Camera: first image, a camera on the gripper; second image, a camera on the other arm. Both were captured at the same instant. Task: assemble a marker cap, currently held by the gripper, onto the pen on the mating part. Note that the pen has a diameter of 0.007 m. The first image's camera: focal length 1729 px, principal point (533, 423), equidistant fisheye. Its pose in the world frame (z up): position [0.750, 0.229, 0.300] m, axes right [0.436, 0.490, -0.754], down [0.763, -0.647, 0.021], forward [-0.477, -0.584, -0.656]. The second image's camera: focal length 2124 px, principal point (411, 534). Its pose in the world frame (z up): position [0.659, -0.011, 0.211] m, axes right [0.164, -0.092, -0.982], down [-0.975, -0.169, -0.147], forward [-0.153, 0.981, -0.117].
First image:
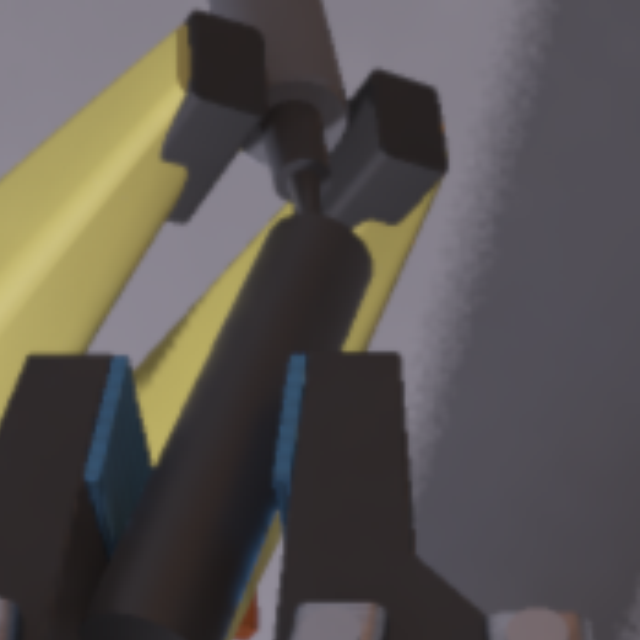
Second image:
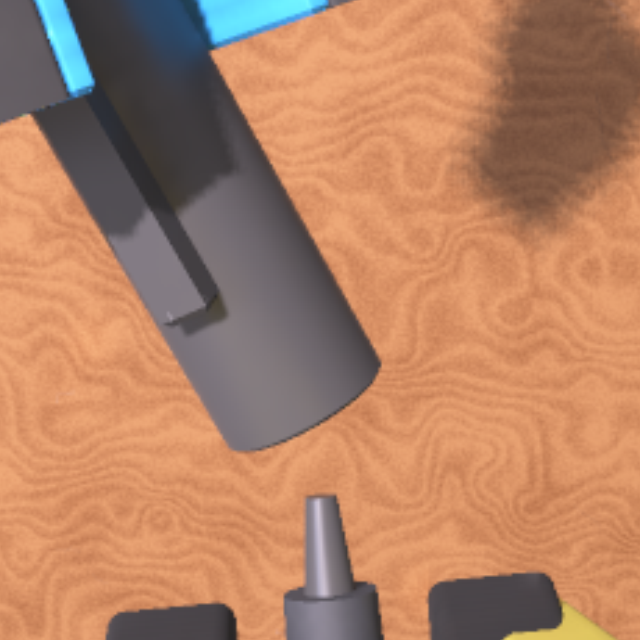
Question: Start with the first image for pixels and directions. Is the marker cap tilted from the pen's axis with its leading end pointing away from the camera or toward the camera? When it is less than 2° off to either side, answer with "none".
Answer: Away
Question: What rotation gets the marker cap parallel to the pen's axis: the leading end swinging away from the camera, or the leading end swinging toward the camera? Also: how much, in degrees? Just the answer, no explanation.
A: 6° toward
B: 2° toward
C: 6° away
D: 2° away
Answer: A
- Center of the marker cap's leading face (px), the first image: (319, 256)
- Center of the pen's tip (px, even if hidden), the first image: (311, 222)
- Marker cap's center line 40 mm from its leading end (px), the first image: (186, 555)
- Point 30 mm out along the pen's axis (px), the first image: (360, 441)
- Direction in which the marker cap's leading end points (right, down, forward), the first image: [0.20, -0.70, 0.69]
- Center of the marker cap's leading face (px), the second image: (306, 406)
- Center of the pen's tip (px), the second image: (321, 496)
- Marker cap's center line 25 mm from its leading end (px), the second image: (110, 67)
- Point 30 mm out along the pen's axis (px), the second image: (276, 31)
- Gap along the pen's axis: 6 mm
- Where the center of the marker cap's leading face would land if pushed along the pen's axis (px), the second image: (314, 495)
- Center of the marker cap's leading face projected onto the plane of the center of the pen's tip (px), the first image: (310, 216)
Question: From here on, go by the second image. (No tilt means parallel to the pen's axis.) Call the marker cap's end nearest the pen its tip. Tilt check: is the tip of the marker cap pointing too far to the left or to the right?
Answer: right
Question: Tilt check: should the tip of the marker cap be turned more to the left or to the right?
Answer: left
